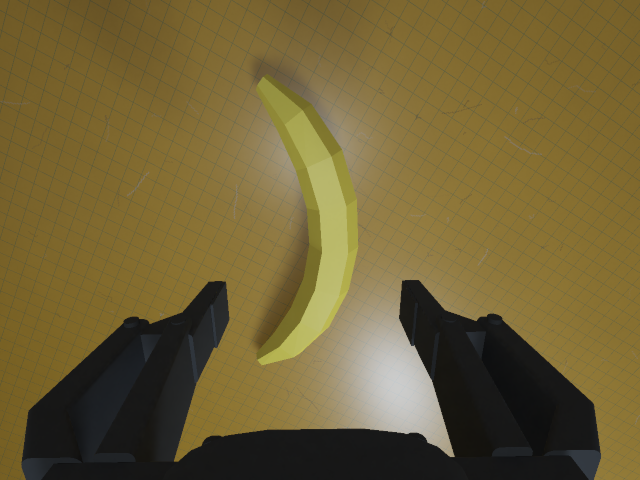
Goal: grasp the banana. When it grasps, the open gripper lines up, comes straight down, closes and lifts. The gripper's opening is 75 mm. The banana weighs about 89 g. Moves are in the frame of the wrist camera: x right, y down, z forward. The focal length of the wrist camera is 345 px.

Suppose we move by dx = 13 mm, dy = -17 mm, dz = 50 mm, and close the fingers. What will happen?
The fingers miss it, and close on air.
